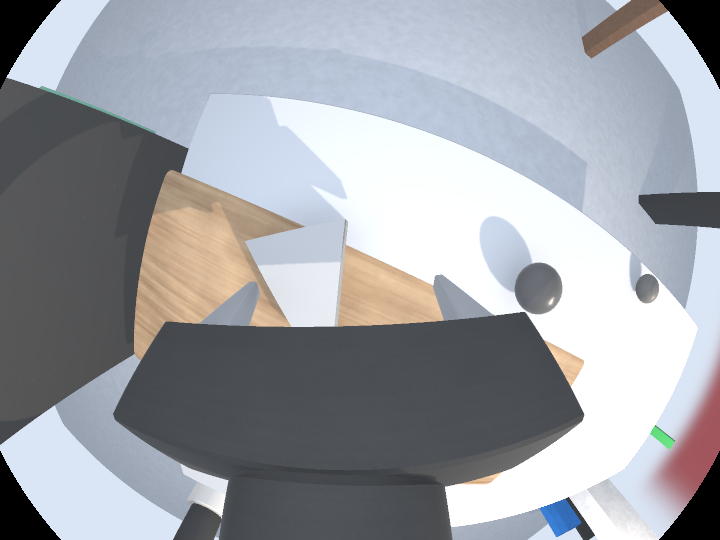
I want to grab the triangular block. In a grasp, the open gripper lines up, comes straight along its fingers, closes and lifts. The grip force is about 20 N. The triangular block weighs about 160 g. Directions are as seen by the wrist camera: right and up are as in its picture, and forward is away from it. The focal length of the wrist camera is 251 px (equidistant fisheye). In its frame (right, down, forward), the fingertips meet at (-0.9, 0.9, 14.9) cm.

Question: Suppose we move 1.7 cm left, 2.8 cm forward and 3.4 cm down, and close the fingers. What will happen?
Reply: It's held firmly, and lifts cleanly.

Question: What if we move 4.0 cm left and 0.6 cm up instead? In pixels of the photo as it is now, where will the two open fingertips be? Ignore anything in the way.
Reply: (206, 278) and (368, 272)

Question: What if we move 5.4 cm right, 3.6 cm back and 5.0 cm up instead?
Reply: (338, 186) and (536, 193)
